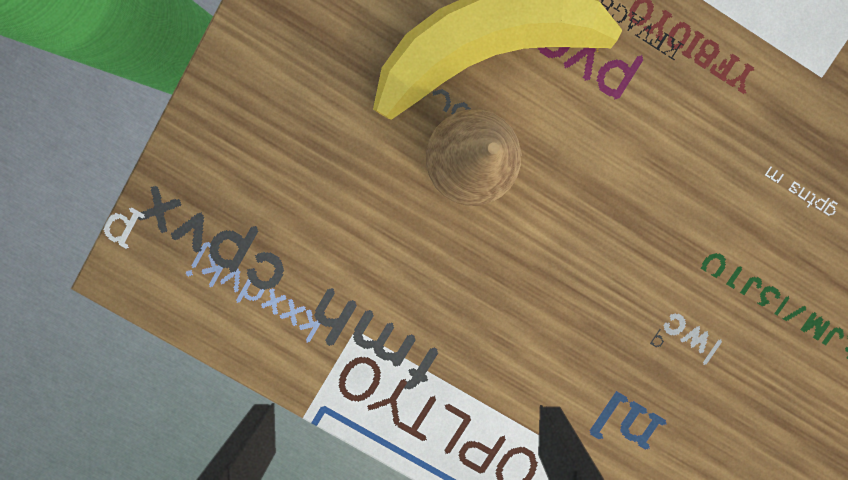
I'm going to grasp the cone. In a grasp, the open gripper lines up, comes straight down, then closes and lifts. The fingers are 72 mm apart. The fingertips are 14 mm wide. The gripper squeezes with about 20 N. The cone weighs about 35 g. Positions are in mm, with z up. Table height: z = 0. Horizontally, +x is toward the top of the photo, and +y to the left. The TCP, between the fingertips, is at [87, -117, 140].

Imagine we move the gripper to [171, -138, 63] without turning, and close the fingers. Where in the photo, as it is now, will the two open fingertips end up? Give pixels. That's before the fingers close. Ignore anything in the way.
[375, 139] and [551, 140]

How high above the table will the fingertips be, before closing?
63 mm

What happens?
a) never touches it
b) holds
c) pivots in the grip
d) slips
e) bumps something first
b

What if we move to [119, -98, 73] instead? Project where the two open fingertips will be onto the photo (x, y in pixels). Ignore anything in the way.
[276, 269] and [455, 270]

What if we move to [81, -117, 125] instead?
[290, 420] and [526, 421]

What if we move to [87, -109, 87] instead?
[296, 358] and [485, 360]

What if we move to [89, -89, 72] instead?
[256, 339] and [432, 340]

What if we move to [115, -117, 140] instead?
[271, 327] and [541, 329]
